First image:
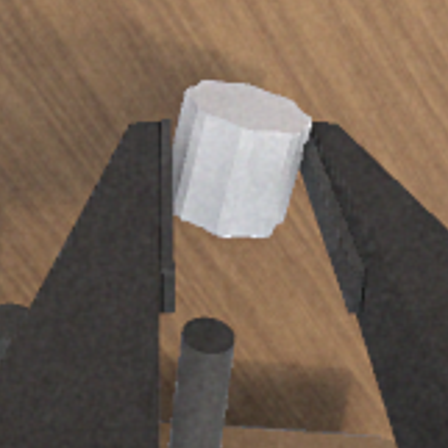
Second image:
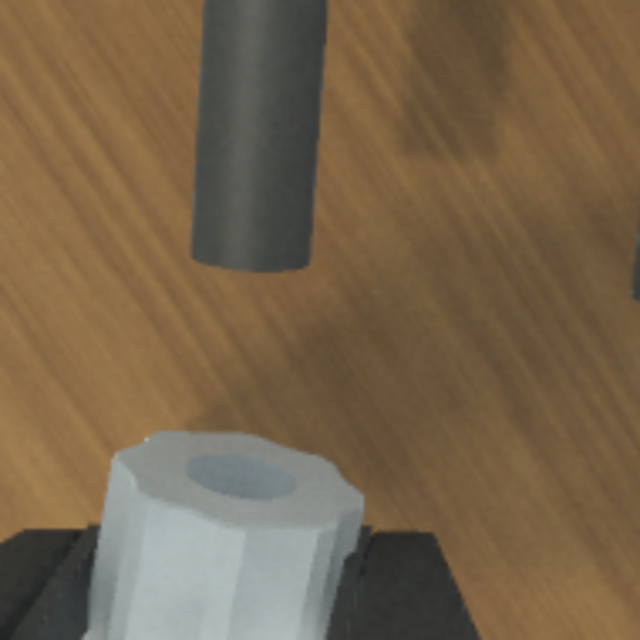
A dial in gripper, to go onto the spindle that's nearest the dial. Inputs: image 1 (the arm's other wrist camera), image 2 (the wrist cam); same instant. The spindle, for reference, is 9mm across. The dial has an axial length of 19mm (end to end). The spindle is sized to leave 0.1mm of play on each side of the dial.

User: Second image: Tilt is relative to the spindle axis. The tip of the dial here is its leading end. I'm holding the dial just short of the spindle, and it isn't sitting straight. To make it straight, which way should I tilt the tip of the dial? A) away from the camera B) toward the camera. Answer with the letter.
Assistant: A

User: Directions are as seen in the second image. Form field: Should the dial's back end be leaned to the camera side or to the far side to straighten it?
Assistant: The back end should be leaned 2° to the camera side.

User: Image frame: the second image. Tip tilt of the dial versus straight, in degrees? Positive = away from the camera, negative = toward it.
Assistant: -2°

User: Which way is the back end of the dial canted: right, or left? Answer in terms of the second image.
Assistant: It's canted left.

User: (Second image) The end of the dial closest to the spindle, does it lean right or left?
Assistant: It leans right.

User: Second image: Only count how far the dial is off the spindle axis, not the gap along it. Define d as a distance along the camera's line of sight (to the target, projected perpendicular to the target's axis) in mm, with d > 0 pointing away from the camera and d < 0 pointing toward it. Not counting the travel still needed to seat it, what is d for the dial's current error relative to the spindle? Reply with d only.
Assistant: 7.8
